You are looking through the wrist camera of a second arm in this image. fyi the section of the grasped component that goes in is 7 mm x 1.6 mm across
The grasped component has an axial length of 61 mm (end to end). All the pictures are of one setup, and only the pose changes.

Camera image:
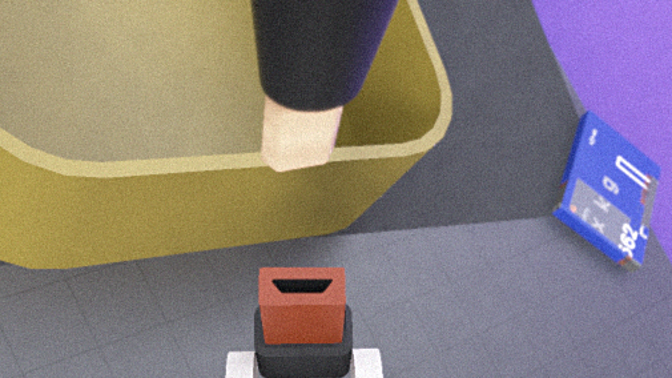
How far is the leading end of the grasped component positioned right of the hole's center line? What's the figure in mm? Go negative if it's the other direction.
0.1
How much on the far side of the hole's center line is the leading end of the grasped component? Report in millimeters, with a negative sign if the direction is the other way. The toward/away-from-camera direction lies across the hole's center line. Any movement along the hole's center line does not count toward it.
1.4
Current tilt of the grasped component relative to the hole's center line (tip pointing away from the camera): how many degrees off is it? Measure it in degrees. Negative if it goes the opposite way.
1
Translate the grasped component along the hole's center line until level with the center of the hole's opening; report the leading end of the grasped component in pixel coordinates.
[302, 275]

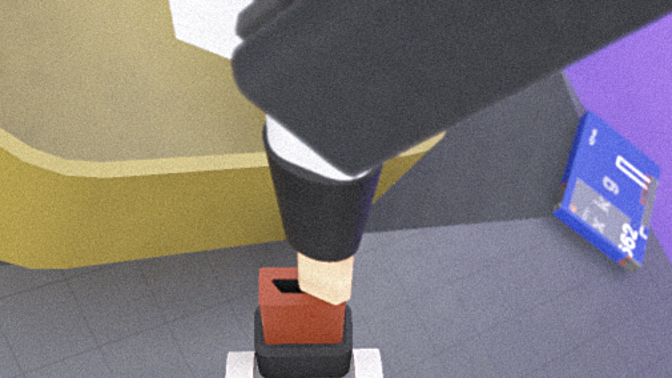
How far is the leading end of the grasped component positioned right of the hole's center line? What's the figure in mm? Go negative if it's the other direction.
2.2
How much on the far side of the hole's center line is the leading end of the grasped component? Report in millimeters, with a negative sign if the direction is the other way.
-1.0
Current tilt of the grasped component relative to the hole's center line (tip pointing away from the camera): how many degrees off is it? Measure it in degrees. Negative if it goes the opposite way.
-7
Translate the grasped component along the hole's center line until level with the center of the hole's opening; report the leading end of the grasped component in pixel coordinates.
[321, 294]

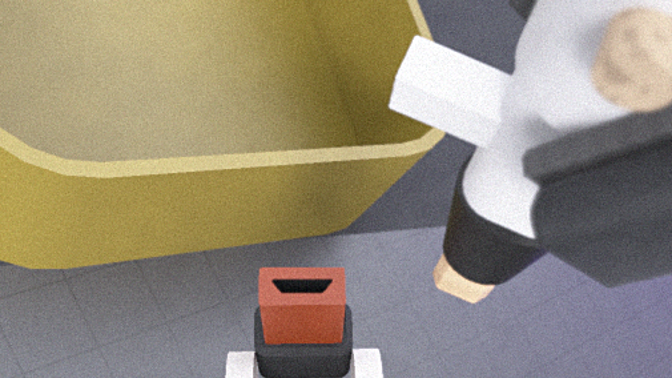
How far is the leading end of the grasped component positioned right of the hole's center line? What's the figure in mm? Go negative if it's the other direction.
18.2
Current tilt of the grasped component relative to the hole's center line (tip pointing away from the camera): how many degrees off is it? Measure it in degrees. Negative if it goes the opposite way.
6
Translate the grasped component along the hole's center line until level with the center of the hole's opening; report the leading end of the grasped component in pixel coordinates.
[454, 295]

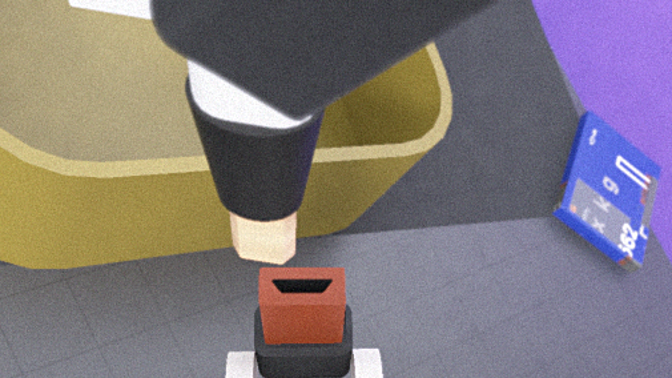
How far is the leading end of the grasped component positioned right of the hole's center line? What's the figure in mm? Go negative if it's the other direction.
-4.3
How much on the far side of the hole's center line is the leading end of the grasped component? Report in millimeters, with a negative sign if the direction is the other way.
0.7
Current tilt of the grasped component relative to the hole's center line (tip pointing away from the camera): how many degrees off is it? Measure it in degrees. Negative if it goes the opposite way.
-3
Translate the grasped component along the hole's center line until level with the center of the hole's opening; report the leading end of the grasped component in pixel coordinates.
[266, 283]

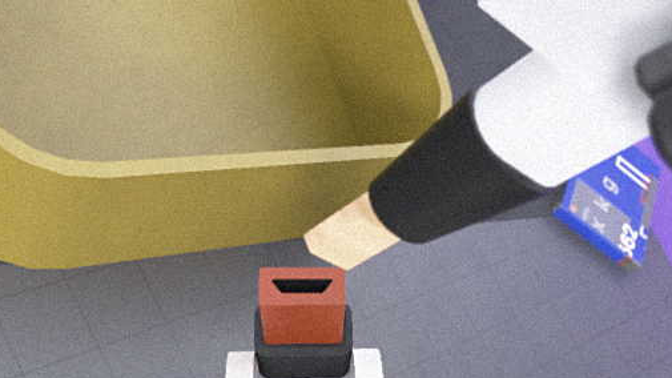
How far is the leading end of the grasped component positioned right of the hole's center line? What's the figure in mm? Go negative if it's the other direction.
3.0
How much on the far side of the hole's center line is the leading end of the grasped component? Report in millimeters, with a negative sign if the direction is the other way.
-2.7
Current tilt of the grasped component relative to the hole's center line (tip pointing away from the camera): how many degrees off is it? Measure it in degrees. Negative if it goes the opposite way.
1
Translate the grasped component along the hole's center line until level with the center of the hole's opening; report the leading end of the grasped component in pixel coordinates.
[327, 307]

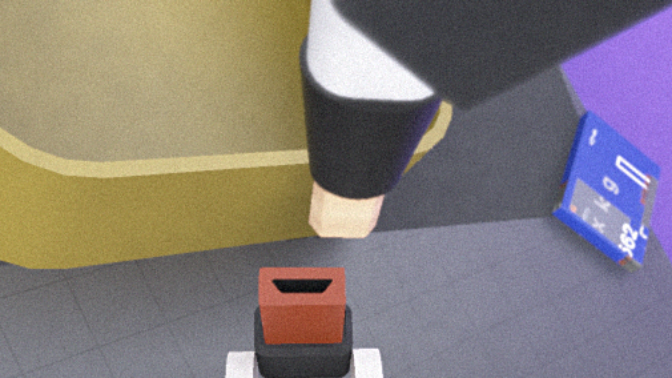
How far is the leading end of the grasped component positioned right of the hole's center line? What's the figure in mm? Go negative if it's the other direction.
4.3
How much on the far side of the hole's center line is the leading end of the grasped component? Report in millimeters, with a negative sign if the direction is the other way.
-0.2
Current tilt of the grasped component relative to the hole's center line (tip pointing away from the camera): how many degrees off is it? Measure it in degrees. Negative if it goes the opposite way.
0
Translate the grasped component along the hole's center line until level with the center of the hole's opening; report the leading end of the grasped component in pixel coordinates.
[338, 288]

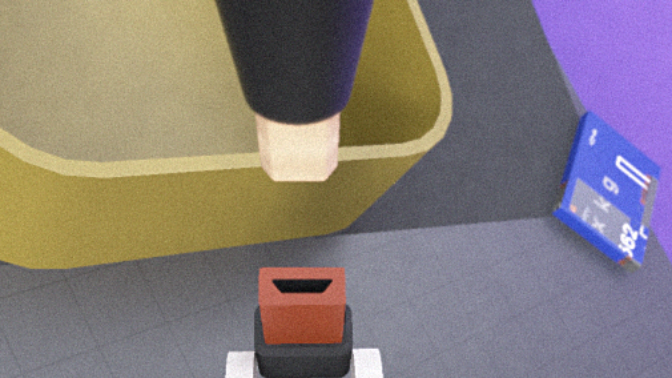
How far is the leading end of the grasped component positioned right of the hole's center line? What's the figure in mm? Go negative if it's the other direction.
0.0
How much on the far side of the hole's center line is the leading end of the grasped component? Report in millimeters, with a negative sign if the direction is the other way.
0.0
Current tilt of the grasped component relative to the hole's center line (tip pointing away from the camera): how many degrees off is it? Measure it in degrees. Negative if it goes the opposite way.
0
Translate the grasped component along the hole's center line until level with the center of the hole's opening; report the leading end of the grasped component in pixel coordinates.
[302, 286]

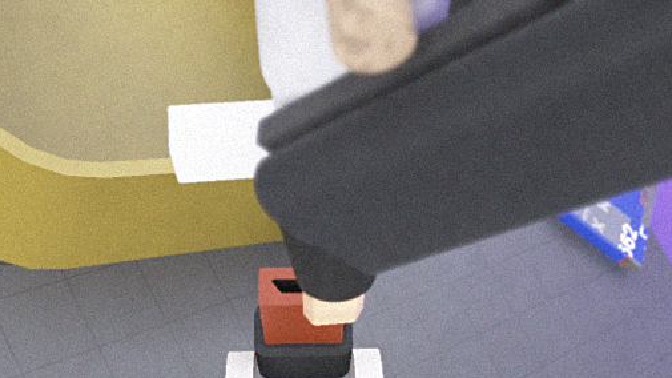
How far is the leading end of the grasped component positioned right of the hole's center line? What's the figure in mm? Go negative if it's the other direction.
3.8
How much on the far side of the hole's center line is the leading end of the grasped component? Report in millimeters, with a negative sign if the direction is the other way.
-4.1
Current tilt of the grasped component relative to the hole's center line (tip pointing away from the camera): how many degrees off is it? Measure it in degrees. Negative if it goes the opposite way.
0
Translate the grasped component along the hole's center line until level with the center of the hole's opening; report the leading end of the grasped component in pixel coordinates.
[333, 318]
